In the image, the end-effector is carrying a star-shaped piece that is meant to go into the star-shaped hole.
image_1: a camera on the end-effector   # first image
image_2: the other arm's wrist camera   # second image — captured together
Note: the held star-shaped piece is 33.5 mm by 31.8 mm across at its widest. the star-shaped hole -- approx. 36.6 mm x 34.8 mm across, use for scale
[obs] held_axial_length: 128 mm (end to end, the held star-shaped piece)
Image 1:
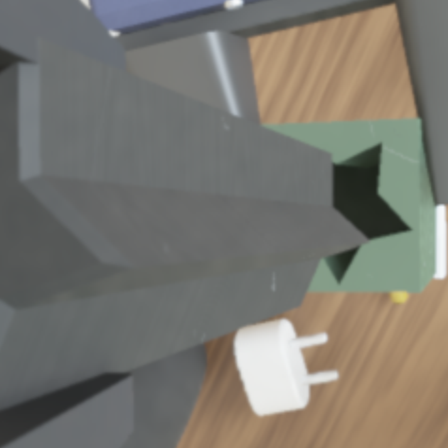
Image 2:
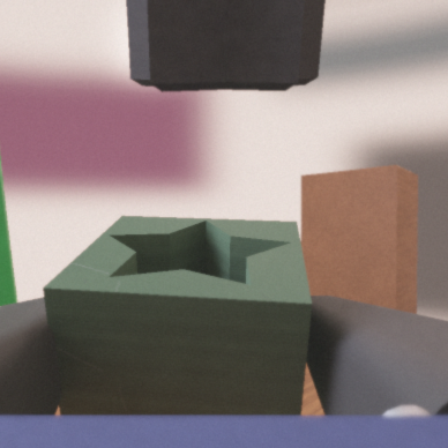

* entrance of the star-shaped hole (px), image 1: (337,207)
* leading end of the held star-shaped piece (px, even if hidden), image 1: (293,225)
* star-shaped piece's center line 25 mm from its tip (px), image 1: (263,224)
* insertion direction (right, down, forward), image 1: [0.24, -0.05, 0.97]
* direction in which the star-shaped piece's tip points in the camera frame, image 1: [0.25, -0.01, 0.97]
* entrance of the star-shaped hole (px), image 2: (193,248)
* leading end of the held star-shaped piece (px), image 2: (223,87)
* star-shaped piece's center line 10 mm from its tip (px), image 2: (224,20)
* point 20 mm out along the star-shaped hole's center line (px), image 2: (192,137)
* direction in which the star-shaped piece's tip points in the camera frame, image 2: [0.01, 0.91, 0.41]
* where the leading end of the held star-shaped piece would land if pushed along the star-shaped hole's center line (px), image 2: (220,243)
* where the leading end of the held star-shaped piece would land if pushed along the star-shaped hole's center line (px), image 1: (318,220)
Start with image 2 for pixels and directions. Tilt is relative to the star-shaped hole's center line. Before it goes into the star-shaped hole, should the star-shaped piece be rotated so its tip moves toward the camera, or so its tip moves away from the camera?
It should be rotated so its tip moves toward the camera.
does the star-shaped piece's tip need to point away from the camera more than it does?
no
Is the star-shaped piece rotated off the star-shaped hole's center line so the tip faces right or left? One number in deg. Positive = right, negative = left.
0
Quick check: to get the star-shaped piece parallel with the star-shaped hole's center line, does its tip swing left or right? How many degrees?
0°
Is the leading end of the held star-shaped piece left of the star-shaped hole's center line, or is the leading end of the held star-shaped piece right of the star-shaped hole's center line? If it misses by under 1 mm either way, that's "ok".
right
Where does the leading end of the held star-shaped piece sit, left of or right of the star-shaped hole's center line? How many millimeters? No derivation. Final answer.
5.2 mm right
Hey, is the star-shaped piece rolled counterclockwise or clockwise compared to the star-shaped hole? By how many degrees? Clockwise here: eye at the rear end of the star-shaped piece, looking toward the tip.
6° counterclockwise
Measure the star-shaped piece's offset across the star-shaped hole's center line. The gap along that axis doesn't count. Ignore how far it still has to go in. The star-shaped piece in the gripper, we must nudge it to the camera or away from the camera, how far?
To the camera, 2.7 mm.
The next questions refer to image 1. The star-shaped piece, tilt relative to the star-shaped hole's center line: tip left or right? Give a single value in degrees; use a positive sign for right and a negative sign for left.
0
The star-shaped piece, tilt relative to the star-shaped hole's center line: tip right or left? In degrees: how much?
0°
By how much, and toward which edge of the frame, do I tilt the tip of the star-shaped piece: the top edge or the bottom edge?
2° toward the top edge
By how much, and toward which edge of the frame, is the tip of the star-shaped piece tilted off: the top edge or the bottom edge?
2° toward the bottom edge
